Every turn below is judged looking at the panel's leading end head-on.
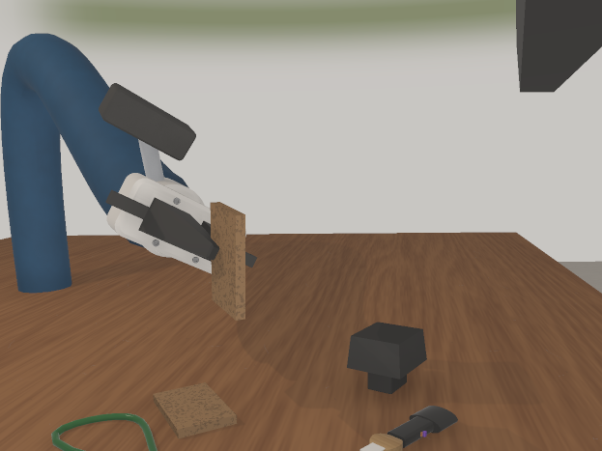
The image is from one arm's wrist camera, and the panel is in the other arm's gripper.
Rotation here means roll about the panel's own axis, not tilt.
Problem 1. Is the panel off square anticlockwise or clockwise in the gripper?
anticlockwise

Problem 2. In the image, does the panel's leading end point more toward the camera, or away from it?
toward
